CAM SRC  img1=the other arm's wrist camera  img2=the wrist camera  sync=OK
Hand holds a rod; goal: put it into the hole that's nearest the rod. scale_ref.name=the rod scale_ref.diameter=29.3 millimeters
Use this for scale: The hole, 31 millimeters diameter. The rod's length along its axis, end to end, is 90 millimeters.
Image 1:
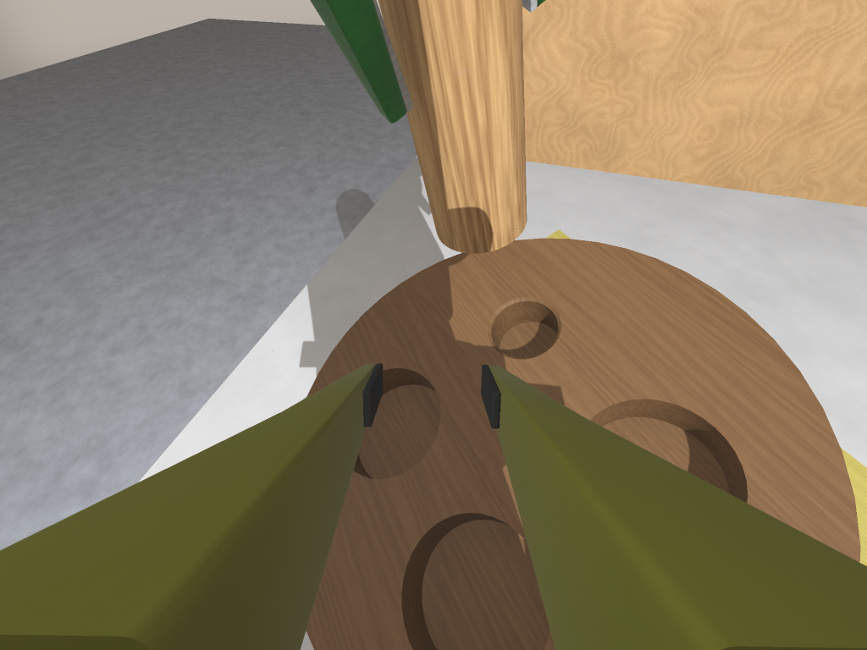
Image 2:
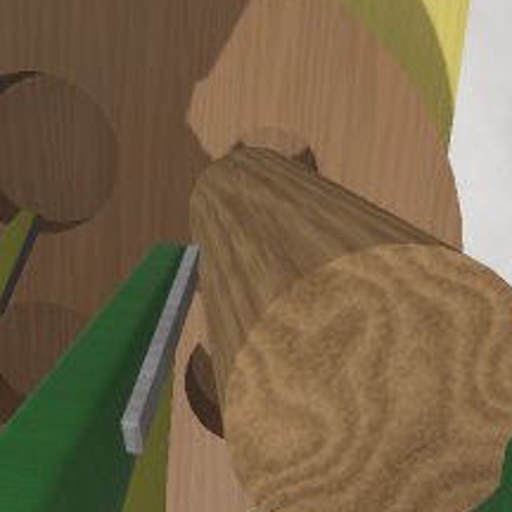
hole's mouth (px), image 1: [523, 326]
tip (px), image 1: [480, 222]
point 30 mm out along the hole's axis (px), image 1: [512, 289]
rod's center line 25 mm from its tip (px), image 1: [470, 149]
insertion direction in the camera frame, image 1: [0.33, 0.51, 0.79]
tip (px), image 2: [255, 213]
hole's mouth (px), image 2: [271, 173]
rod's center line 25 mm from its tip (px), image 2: [272, 238]
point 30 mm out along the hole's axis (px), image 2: [272, 186]
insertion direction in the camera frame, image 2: [-0.05, -0.26, 0.97]
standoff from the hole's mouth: 71.8 mm
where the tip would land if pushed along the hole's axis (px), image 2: [259, 174]
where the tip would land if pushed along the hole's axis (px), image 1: [516, 332]
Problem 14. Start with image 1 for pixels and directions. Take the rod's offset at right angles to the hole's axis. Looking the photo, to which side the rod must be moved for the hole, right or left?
Right
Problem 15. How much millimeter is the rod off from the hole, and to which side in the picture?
3.6 mm to the left
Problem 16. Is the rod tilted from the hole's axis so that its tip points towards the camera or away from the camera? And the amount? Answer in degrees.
towards, 3 degrees
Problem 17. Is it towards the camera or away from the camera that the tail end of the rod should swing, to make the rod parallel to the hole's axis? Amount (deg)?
towards, 3 degrees
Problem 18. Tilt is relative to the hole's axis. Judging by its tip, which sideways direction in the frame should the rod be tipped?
Right
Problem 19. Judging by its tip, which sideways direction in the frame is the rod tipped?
Left
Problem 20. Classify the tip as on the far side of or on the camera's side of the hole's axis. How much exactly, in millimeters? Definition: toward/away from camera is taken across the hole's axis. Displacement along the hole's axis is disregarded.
camera's side, 2.0 mm
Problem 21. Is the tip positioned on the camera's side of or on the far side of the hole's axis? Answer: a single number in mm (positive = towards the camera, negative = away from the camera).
2.0
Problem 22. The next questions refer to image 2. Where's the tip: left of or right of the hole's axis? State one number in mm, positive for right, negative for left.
-4.1
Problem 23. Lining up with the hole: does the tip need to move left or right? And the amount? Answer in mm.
right, 4.1 mm
